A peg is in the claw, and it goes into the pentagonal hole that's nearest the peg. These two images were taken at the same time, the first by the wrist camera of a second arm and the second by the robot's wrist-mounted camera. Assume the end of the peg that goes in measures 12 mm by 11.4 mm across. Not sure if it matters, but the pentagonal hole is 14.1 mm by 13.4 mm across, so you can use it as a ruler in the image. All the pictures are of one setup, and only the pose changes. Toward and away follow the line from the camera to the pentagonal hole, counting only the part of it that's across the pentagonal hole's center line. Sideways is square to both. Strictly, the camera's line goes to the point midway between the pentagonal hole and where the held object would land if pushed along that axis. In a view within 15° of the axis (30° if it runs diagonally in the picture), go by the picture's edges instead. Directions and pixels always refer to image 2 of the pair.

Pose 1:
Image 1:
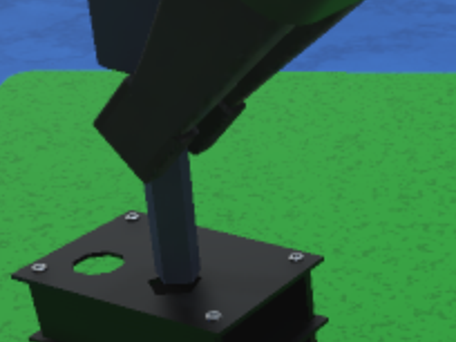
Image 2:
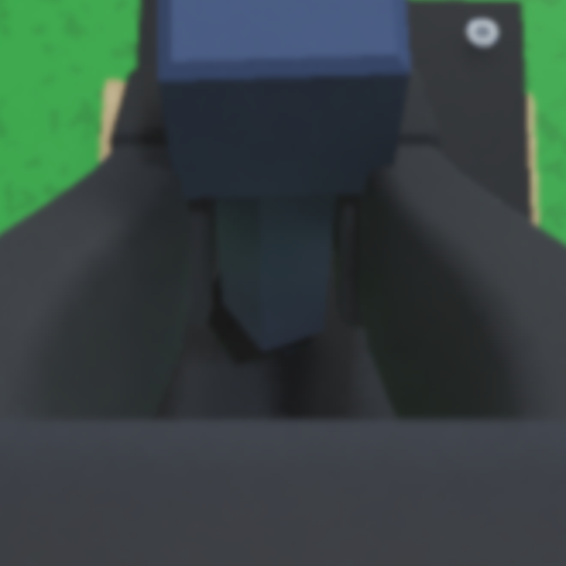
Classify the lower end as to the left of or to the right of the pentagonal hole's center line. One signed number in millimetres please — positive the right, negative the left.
2.1
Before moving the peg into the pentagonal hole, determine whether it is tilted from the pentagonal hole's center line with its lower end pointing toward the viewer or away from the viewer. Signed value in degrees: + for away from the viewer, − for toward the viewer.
5
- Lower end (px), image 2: [277, 301]
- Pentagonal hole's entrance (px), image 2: [259, 306]
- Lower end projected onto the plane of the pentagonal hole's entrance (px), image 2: [277, 306]
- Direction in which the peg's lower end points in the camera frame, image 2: [0.00, 0.36, 0.93]

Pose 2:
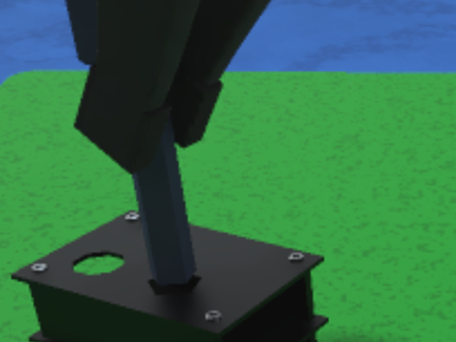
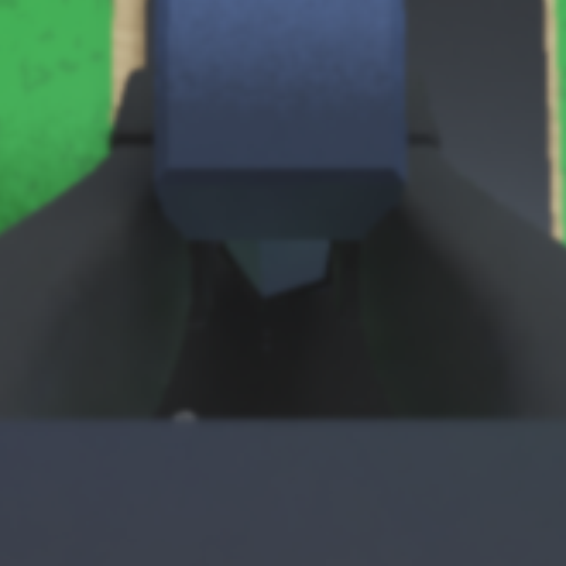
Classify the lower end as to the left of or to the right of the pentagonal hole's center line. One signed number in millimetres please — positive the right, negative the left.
0.0
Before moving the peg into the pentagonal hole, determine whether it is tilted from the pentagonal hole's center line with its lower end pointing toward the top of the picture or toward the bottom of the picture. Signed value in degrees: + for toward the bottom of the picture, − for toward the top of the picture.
0
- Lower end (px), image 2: [279, 246]
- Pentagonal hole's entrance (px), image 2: [279, 248]
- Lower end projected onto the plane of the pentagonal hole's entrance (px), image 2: [279, 249]
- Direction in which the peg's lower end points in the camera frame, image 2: [0.00, 0.20, 0.98]

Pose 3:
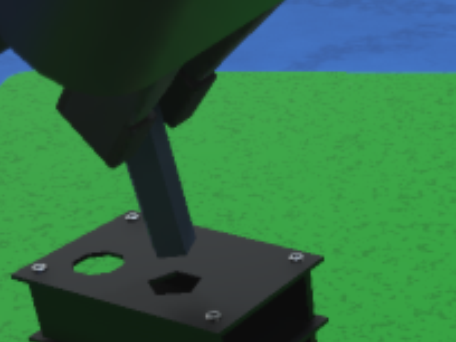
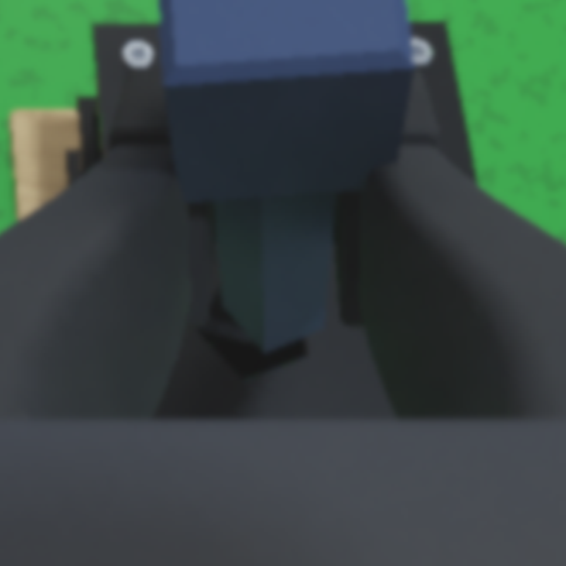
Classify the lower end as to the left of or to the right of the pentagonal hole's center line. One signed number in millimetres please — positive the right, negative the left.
1.1
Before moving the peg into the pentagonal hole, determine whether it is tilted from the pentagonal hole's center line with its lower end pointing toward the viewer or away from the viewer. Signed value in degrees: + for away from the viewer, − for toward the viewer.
10
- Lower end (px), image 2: [277, 301]
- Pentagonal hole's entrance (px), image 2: [255, 324]
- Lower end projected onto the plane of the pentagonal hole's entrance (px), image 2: [257, 337]
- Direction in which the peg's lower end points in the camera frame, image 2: [0.00, 0.36, 0.93]

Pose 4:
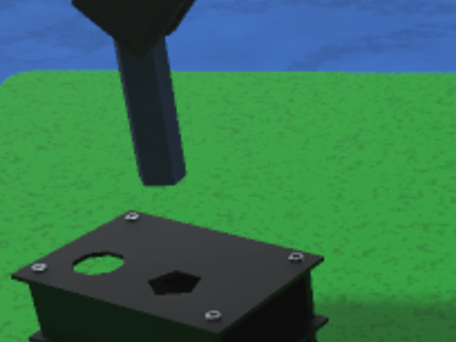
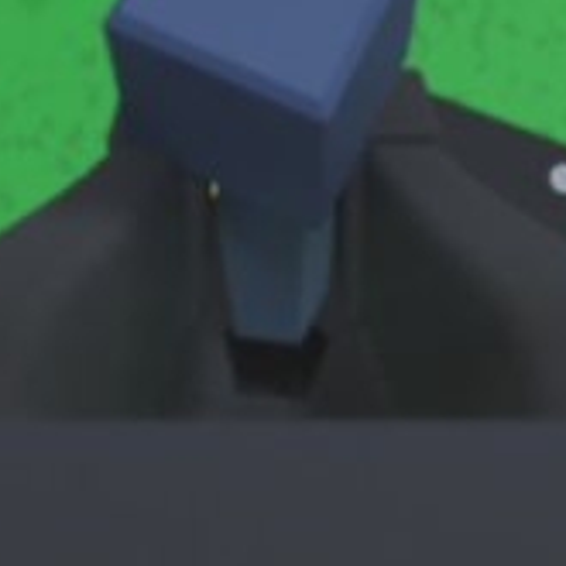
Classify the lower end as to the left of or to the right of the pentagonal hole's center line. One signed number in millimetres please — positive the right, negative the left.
0.0
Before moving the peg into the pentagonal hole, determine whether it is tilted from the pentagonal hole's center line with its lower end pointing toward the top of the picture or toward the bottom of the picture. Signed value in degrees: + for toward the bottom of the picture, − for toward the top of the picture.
0
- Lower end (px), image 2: [273, 297]
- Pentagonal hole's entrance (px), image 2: [275, 351]
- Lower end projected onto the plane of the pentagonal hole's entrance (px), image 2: [275, 362]
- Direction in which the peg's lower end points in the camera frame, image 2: [0.01, 0.35, 0.94]

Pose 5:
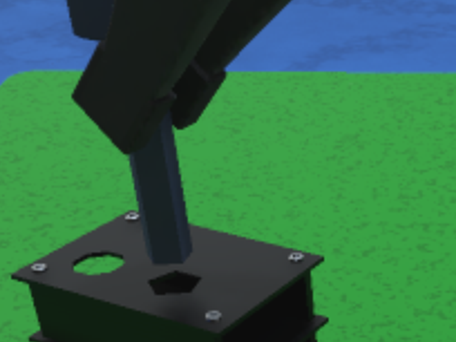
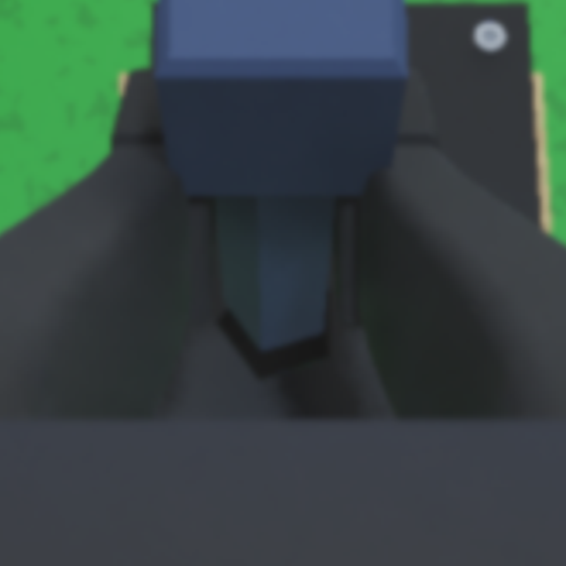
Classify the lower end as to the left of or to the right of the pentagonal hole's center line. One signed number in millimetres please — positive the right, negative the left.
0.0
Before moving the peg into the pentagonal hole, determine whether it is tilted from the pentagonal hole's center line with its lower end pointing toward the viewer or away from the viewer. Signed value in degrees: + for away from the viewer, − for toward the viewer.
0
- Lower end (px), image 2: [278, 301]
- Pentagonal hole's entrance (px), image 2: [278, 321]
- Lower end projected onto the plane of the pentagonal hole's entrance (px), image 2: [278, 321]
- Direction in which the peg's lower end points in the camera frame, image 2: [0.00, 0.36, 0.93]

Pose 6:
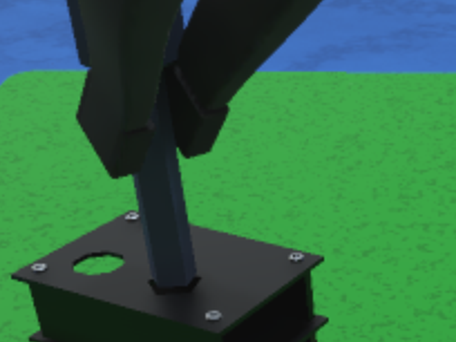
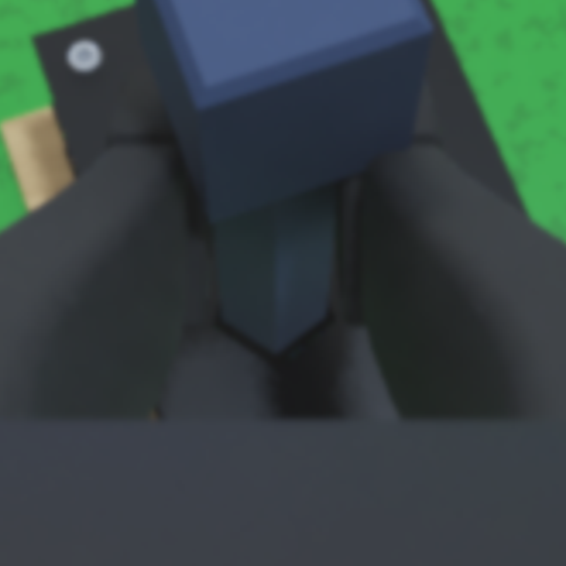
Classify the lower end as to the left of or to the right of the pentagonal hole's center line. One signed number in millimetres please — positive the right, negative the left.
0.0
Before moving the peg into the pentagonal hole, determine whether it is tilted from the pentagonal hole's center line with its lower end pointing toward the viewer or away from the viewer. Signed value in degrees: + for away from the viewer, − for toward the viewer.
0
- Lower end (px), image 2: [273, 301]
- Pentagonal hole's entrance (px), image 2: [273, 304]
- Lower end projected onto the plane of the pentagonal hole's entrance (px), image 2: [273, 305]
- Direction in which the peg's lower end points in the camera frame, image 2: [0.00, 0.36, 0.93]
